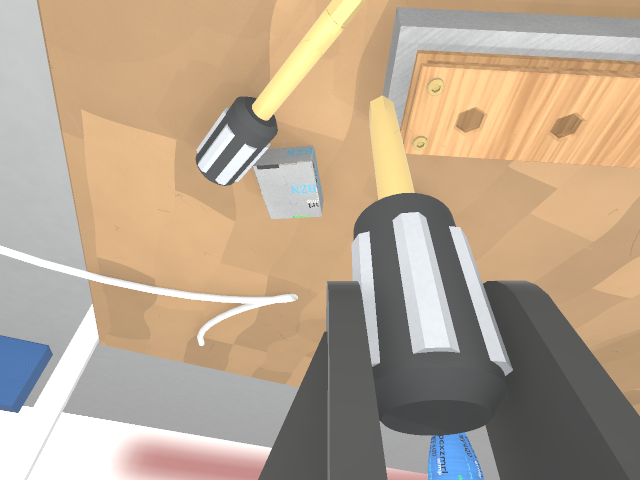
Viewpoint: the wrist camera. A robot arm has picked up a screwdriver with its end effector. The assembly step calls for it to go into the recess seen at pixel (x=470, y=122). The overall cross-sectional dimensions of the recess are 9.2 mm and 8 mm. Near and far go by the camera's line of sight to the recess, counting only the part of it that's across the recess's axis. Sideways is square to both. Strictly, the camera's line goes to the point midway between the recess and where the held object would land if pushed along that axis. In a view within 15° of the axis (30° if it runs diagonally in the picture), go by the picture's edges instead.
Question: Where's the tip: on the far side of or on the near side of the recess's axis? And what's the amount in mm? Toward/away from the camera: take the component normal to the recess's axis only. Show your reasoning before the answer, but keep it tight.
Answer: Tip at [380, 107], recess at [470, 122]
Gap along the axis ≈ 1.8 mm
Pushed straight in, it lands at [380, 105]
Its miss has a component of 45.7 px to the near side
Scale that way ≈ 2.66 px/mm
Offset = 45.7 / 2.66 = 17.2 mm
Answer: near side, 17.2 mm
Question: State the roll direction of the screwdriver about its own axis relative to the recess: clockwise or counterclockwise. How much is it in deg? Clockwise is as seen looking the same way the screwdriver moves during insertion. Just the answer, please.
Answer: counterclockwise, 2°
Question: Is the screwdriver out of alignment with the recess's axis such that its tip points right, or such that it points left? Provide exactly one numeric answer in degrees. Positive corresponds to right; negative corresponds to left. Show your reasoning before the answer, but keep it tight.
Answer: Tip at [380, 107]
50 mm back along its center line: [398, 206]
If it were straight, that would be at [389, 213]
The difference has a component of 10.8 px right
At about 4.35 px/mm, that's 10.8 / 4.35 = 2.5 mm
Its rear end leans asin(2.5 / 50) = 3° that way, so its tip points left
Answer: -3
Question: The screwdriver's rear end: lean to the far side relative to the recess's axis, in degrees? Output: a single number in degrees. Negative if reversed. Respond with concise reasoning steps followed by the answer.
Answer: Tip at [380, 107]
50 mm back along its center line: [398, 206]
If it were straight, that would be at [389, 213]
The difference has a component of 4.2 px to the near side
At about 3.15 px/mm, that's 4.2 / 3.15 = 1.3 mm
Its rear end leans asin(1.3 / 50) = 1° that way, so its tip points to the far side
Answer: -1
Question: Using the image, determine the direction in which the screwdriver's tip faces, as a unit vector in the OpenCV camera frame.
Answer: [0.04, -0.72, 0.69]
